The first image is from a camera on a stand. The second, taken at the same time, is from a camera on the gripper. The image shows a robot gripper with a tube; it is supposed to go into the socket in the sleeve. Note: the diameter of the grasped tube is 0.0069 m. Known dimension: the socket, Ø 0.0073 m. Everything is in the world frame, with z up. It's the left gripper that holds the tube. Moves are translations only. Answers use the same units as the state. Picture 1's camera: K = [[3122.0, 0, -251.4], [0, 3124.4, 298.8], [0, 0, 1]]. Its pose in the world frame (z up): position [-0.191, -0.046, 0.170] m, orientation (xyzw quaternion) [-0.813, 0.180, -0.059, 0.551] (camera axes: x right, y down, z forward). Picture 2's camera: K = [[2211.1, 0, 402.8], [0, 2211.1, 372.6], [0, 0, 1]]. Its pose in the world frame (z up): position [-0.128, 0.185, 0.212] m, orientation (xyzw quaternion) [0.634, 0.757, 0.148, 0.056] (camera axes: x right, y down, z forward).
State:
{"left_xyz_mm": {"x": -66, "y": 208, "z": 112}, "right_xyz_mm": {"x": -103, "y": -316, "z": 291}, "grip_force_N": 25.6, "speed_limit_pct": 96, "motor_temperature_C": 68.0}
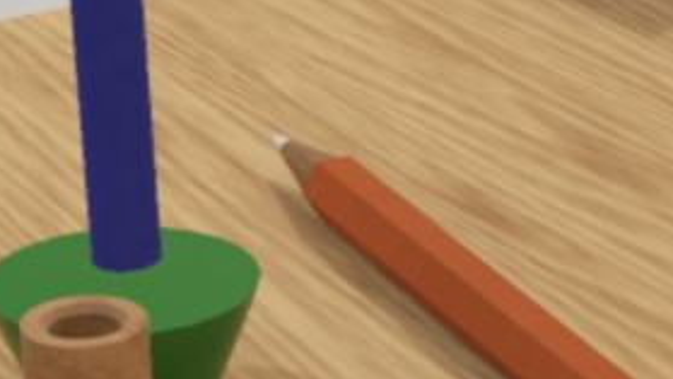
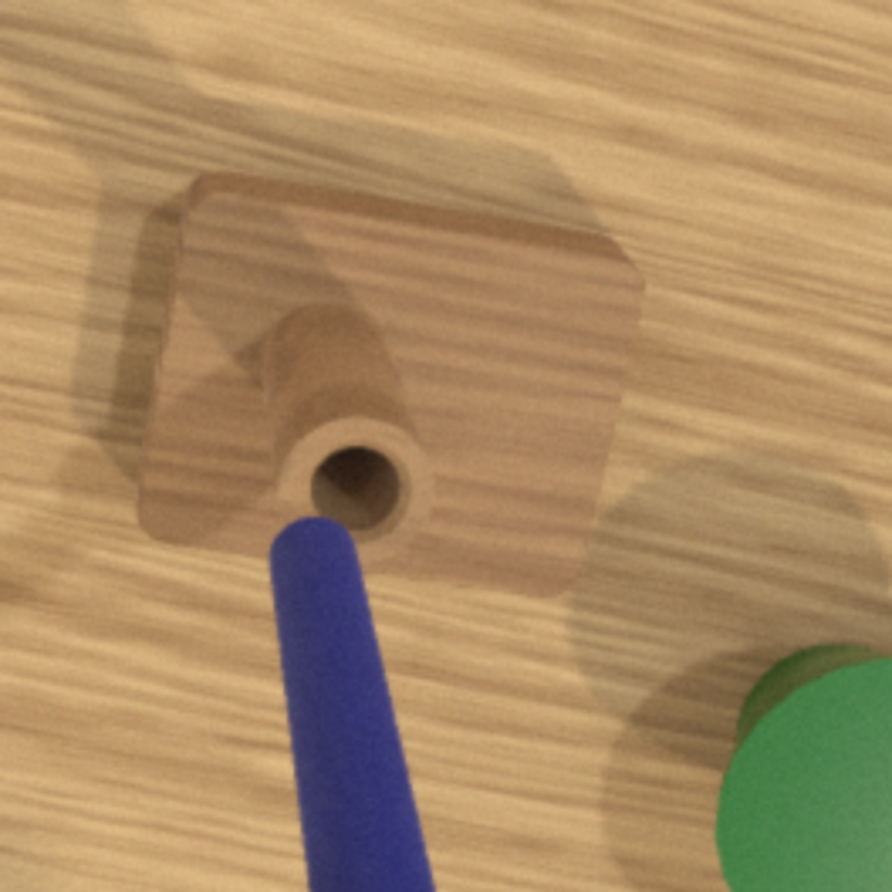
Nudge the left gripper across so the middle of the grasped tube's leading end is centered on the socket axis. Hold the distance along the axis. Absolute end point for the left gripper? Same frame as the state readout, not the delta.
{"x": -69, "y": 211, "z": 112}
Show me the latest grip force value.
25.6 N
